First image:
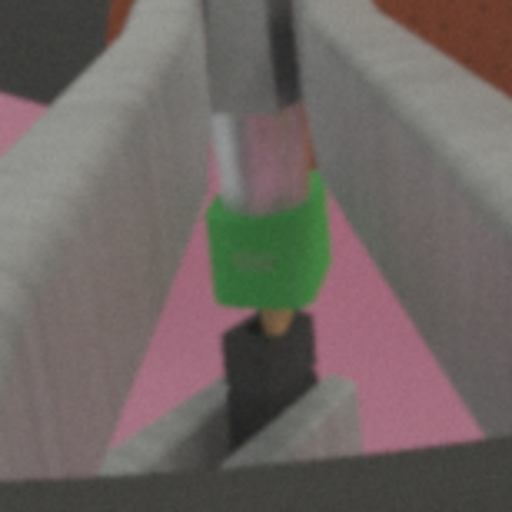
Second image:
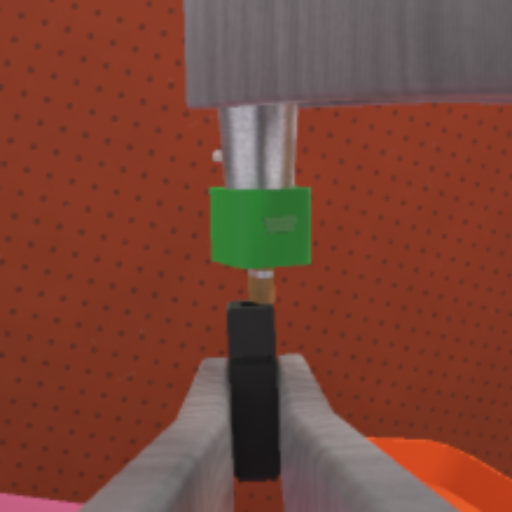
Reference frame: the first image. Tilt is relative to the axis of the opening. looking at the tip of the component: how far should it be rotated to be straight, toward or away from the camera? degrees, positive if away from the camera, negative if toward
-3°
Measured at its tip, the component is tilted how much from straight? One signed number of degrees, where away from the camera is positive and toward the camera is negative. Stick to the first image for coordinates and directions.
+3°
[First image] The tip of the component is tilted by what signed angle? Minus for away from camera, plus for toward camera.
-3°
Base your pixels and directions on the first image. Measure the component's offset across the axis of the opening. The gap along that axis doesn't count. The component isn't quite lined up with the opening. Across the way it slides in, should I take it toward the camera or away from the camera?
away
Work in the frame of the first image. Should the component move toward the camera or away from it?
away
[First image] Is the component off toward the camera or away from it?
toward
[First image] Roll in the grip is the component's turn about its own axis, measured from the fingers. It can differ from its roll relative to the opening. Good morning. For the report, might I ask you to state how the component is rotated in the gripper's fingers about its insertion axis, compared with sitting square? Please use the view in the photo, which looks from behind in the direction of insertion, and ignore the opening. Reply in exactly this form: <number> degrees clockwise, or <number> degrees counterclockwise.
16 degrees clockwise
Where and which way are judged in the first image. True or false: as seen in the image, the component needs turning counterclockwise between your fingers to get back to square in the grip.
True
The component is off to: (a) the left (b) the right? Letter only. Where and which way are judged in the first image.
b
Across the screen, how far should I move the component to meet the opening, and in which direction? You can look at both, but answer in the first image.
1.2 mm to the left
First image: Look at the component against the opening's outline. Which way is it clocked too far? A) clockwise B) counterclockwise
B
